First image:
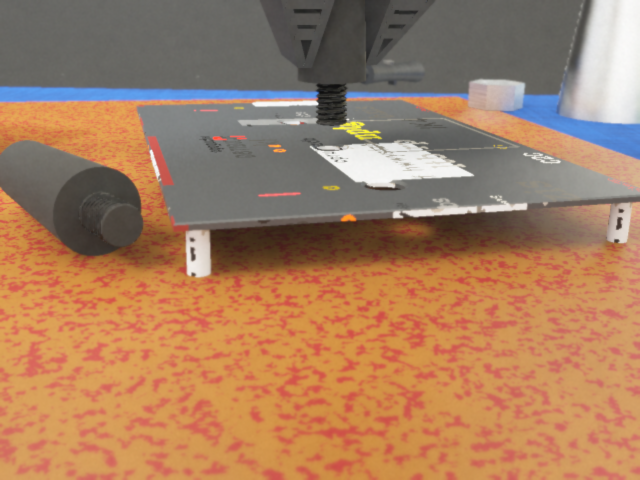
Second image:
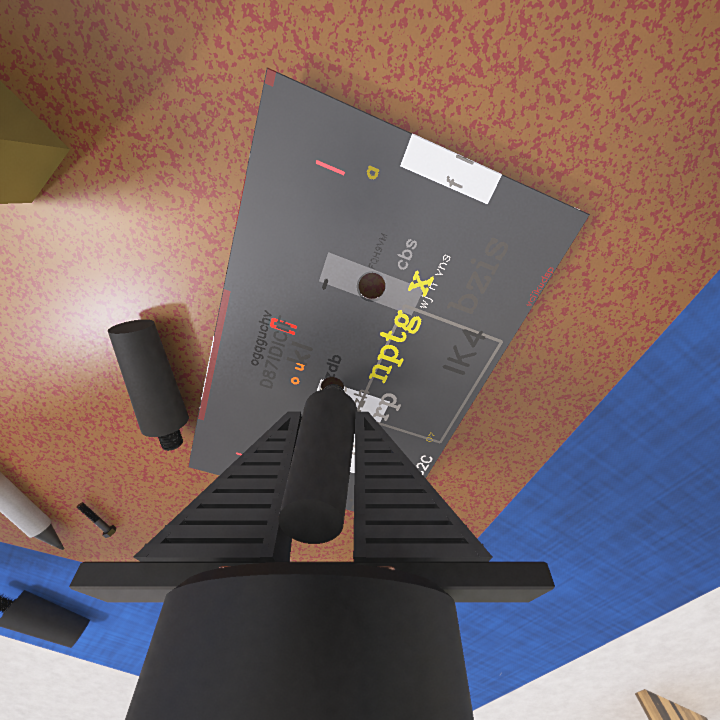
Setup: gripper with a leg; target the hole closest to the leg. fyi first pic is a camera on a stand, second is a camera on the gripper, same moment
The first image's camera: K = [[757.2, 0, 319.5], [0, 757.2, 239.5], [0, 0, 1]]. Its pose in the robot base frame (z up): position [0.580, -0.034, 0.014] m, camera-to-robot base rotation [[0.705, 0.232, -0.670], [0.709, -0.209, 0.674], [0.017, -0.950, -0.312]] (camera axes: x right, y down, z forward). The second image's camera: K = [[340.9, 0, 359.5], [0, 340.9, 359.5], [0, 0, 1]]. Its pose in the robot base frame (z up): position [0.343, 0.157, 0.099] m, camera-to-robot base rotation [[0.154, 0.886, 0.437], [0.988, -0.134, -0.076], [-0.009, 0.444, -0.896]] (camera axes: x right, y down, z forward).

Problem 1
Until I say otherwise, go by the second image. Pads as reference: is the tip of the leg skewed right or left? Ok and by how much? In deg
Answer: right, 1°
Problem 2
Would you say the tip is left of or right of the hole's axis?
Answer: right
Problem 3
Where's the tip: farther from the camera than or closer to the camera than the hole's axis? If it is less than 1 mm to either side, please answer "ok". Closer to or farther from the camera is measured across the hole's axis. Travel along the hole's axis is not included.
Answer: closer
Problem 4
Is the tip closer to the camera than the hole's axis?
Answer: yes
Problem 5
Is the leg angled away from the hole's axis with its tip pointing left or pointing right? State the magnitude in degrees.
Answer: right, 1°
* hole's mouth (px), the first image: [330, 147]
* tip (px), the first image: [331, 123]
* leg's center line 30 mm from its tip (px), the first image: [332, 22]
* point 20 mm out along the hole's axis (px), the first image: [331, 81]
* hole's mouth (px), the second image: [332, 388]
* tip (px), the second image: [333, 393]
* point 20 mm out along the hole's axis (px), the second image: [328, 414]
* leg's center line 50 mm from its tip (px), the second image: [318, 483]
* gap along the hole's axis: 7 mm
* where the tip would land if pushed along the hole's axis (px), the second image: [335, 385]
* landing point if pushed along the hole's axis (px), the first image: [330, 145]
